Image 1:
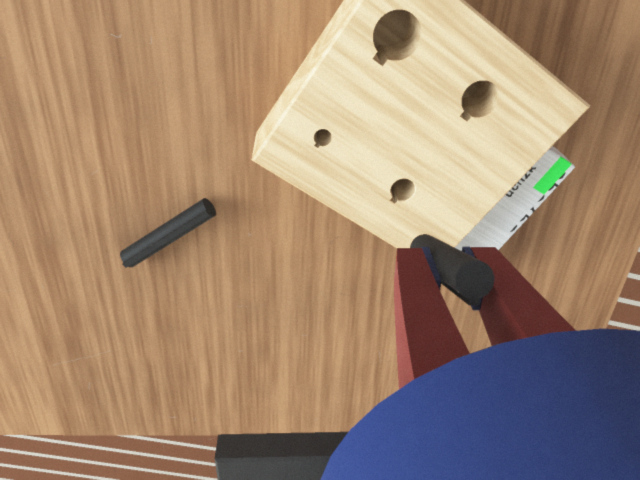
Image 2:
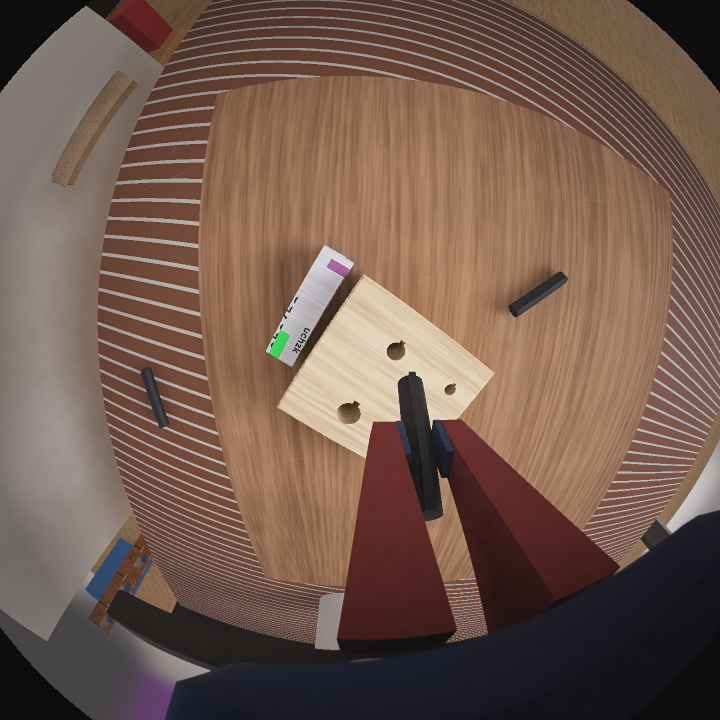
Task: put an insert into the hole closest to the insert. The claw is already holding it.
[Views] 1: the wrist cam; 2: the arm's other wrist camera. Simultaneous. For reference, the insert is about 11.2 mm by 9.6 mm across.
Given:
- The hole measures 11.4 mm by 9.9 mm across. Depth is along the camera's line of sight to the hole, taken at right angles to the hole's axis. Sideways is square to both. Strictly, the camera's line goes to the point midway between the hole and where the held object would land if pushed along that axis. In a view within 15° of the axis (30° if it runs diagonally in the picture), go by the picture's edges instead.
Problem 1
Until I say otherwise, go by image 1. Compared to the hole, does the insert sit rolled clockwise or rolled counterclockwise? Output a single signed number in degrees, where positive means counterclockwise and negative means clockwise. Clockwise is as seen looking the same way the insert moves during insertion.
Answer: +35
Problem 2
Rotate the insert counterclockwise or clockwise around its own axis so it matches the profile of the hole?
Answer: Clockwise
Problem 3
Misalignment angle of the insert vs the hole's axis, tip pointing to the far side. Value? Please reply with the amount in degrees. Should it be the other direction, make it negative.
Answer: +21
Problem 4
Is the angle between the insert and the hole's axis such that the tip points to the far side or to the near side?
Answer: Far side
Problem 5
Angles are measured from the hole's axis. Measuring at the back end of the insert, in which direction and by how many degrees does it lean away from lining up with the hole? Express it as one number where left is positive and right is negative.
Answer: -10°
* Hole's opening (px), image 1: (403, 190)
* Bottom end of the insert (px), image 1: (424, 248)
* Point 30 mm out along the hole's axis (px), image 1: (416, 227)
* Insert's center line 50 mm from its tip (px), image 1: (474, 279)
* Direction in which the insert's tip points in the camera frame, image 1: [-0.05, -0.14, 0.99]
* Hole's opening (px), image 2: (395, 351)
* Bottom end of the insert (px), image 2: (410, 383)
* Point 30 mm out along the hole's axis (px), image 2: (404, 371)
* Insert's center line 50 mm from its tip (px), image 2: (425, 515)
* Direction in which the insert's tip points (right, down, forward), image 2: [0.02, -0.66, 0.75]
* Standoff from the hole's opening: 43.9 mm
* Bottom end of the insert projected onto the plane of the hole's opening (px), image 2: (395, 351)
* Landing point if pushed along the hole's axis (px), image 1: (402, 189)
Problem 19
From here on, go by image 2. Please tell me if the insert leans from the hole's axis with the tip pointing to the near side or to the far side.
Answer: Near side
